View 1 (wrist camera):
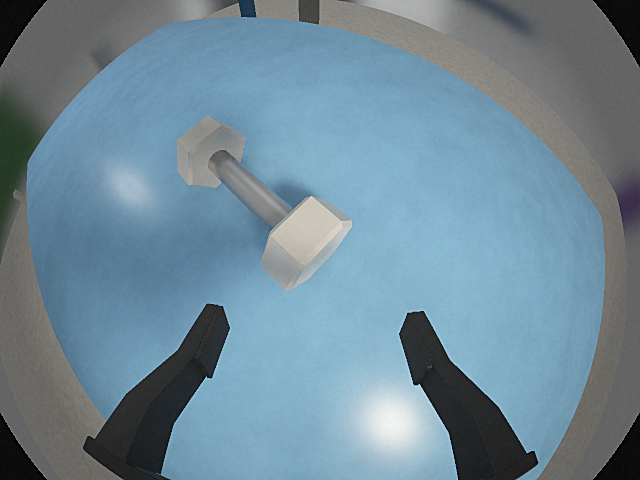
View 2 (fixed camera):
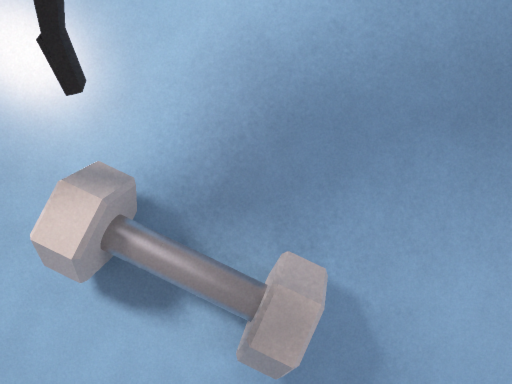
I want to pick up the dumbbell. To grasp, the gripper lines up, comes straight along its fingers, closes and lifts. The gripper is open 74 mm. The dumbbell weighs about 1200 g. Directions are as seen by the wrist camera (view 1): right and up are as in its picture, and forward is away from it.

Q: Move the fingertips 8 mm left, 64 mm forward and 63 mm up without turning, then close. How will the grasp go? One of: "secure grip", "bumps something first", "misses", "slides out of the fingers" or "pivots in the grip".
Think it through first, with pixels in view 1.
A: Open fingertips: (252, 196) and (359, 199)
Their height above the table: 54 mm
Way in: clear.
The fingers overlap it by 18 mm from their tips.
They meet a corner or a slope.
That's too steep for friction to hold.
Answer: slides out of the fingers

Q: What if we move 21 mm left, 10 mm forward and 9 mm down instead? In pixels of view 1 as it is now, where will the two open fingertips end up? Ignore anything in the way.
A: (198, 324) and (349, 337)

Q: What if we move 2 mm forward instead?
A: (228, 316) and (401, 322)

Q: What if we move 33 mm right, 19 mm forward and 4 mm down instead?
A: (307, 315) and (445, 311)

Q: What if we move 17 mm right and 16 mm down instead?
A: (267, 353) and (431, 350)

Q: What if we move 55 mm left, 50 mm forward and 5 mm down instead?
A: (185, 292) and (287, 303)

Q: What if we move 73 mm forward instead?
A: (266, 284) and (367, 288)

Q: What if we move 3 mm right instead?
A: (234, 317) and (409, 322)

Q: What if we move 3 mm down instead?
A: (227, 323) and (401, 329)
